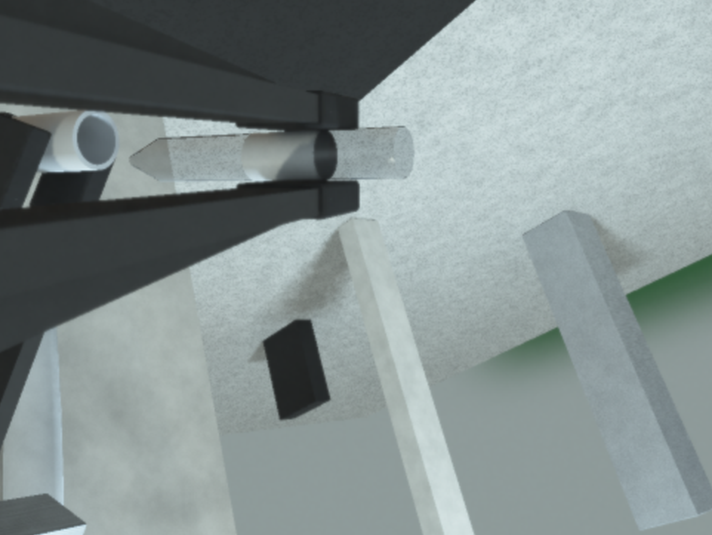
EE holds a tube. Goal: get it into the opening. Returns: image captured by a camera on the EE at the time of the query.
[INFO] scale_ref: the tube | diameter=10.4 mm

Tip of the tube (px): [132, 160]
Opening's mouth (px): [96, 139]
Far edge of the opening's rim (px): [115, 138]
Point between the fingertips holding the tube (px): [318, 155]
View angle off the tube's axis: 47°
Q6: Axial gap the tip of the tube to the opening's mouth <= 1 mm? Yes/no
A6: No
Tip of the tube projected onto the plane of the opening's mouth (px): [94, 162]
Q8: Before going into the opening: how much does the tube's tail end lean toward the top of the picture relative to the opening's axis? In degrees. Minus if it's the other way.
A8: -1
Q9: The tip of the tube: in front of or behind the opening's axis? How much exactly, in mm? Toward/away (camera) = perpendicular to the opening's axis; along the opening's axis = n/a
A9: In front, 1.5 mm
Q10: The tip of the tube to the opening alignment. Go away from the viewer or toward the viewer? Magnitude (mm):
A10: Away, 1.5 mm
